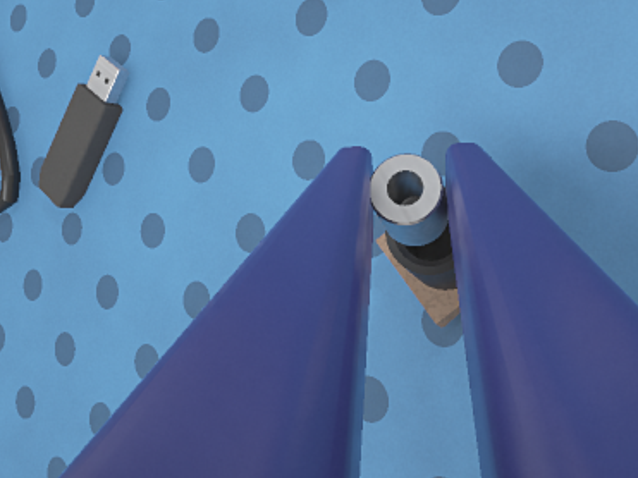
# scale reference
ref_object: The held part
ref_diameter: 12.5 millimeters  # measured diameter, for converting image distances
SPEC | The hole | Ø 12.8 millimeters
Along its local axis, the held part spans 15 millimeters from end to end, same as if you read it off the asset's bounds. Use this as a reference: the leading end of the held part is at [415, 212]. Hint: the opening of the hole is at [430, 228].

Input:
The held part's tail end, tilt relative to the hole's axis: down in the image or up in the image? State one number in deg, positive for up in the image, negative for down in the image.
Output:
+1.4
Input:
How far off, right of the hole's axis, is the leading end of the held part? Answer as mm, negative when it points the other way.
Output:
+0.2
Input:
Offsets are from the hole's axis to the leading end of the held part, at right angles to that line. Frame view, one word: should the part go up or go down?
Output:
up
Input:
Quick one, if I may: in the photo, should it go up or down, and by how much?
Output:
Up, 0.7 mm
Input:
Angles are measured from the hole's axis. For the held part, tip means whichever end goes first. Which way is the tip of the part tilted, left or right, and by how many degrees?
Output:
Left, 4.9 degrees
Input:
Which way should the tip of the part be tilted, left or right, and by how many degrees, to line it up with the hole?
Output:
Right, 4.9 degrees
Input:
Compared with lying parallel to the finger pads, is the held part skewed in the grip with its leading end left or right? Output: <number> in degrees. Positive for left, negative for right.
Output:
-6.3
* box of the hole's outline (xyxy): [399, 198, 461, 259]
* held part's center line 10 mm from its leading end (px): [408, 196]
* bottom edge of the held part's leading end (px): [415, 245]
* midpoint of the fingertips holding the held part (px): [409, 177]
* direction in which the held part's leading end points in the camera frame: [0.17, 0.38, 0.91]
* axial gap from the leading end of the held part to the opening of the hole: 16.2 mm
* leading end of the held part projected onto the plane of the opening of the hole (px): [430, 232]
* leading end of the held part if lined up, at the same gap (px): [414, 208]
